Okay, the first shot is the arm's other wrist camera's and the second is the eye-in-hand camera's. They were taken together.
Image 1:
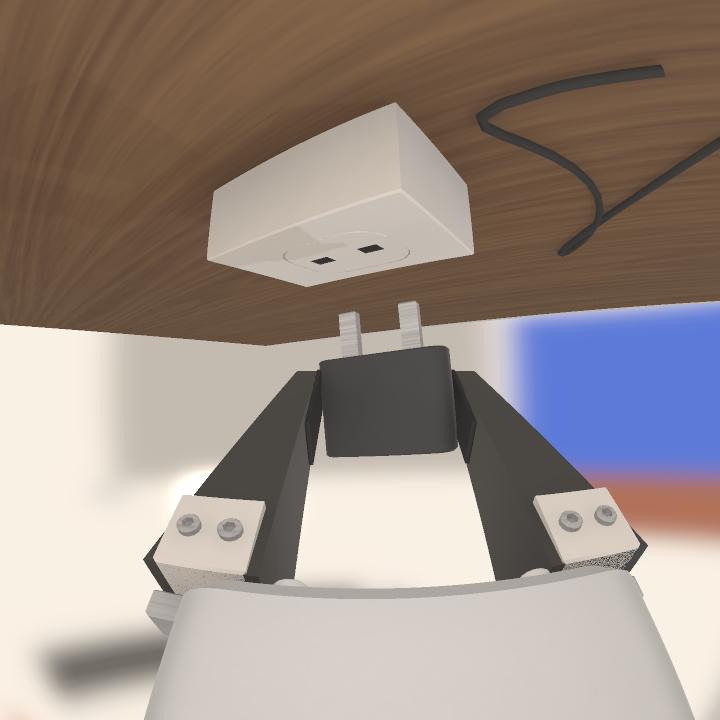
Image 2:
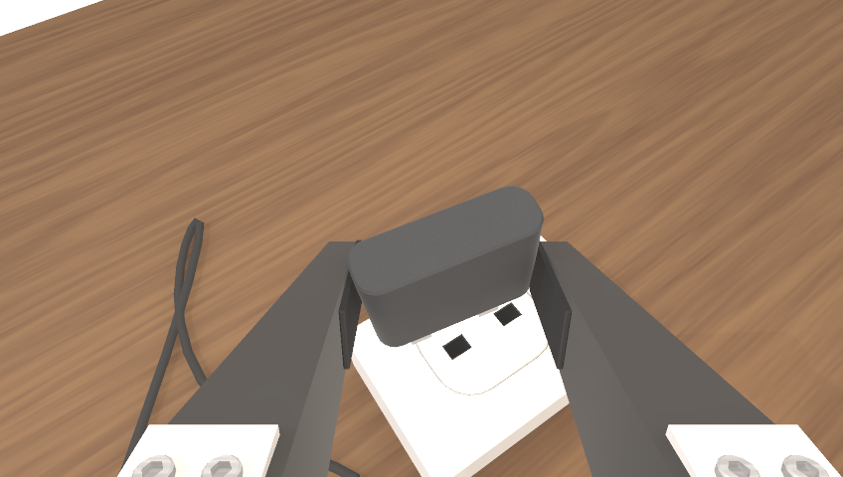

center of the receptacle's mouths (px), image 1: [345, 255]
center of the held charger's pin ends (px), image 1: [377, 308]
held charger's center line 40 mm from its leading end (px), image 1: [388, 424]
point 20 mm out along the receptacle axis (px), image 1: [346, 306]
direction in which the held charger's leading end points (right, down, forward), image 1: [-0.09, -0.99, 0.09]
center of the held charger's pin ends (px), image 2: [453, 321]
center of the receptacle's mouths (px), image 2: [482, 330]
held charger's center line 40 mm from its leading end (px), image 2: [447, 257]
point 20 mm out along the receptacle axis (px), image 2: [487, 304]
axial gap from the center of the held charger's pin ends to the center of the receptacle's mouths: 22.2 mm
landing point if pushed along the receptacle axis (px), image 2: [451, 349]
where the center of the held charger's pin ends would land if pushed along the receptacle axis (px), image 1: [376, 248]
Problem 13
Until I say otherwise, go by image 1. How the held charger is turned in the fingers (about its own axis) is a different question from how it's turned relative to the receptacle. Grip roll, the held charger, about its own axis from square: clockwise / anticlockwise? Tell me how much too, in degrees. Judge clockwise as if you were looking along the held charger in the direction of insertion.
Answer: anticlockwise, 22°
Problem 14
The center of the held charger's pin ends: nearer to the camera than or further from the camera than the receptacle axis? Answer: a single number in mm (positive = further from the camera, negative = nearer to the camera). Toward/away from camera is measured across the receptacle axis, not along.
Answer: -7.1
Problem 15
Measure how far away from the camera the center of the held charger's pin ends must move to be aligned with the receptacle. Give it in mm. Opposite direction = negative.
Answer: 7.1
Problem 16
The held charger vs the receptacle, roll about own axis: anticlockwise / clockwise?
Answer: clockwise
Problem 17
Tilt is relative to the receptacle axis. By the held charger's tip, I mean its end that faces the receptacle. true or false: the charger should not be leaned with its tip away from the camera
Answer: true
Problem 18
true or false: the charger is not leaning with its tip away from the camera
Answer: false
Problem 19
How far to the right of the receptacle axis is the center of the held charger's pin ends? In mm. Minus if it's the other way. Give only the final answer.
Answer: 11.2
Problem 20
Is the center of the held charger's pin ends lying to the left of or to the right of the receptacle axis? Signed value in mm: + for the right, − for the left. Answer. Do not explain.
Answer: 11.2
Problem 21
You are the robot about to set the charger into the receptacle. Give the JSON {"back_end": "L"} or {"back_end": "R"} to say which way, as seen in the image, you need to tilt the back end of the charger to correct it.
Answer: {"back_end": "L"}
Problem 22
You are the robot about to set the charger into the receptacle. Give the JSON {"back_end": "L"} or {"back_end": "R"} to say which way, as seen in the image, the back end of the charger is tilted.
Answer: {"back_end": "R"}
